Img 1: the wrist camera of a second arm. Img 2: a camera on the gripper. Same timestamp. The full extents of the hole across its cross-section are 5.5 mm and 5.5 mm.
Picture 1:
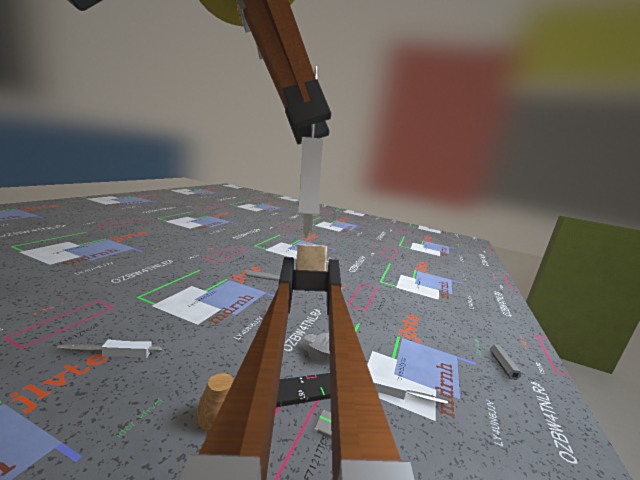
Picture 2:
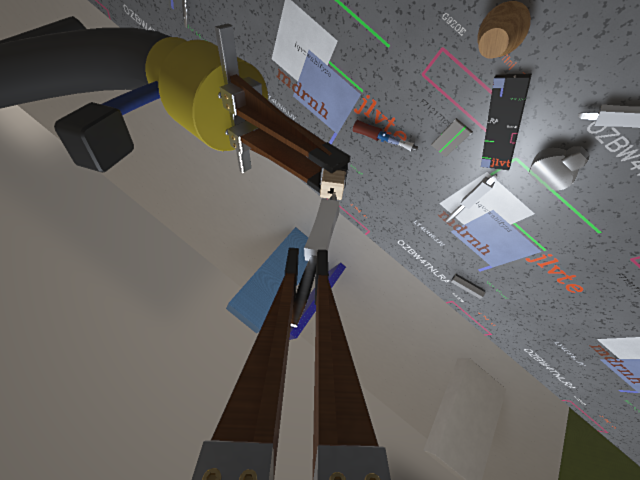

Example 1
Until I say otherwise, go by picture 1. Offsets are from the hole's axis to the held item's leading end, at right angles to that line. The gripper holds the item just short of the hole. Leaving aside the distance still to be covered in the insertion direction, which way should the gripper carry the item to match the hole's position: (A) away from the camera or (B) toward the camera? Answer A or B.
B
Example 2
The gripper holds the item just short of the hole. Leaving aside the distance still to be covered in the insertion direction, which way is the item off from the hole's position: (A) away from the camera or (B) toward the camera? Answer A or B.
A
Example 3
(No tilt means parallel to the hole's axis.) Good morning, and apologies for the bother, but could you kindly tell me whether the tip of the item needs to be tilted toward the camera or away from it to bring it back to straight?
Toward
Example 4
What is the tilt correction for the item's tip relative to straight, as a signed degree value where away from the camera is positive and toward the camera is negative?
-7°
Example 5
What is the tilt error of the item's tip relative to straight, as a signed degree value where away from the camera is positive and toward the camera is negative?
+7°
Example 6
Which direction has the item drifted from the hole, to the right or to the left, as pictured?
It has drifted to the left.
